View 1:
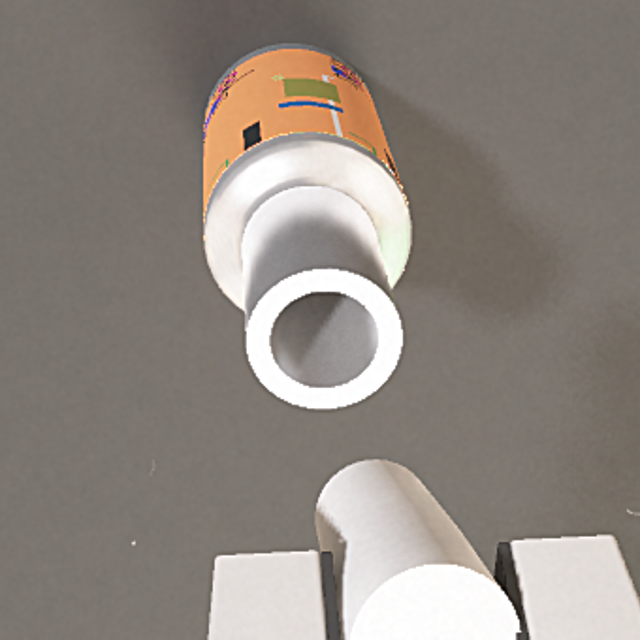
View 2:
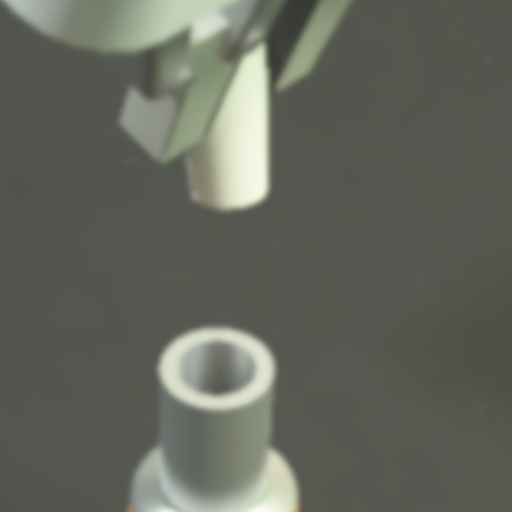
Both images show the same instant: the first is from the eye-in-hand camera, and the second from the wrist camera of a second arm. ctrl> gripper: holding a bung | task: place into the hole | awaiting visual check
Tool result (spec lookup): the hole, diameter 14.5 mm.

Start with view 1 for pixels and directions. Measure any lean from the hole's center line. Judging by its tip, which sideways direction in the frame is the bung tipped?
Left

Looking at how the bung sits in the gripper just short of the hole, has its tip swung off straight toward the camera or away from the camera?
Its tip has swung 10.7° away from the camera.

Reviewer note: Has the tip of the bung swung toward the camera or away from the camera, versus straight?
The tip has swung 10.7° away from the camera.

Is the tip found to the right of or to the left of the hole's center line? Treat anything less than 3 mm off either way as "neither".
neither

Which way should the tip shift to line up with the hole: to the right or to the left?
Left
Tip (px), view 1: (373, 516)
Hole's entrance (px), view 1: (324, 340)
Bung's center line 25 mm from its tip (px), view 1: (427, 631)
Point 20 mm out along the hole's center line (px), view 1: (337, 420)
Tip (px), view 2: (228, 191)
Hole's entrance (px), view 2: (217, 367)
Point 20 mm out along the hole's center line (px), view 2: (218, 284)
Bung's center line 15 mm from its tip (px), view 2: (222, 110)
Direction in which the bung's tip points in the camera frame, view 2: [0.06, 0.92, 0.39]
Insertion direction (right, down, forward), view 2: [-0.03, 0.82, 0.57]
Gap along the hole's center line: 39 mm
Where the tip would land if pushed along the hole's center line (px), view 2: (224, 361)
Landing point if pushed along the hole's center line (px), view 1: (340, 338)

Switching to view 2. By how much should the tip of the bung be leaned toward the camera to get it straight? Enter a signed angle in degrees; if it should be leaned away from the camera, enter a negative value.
-11.5°
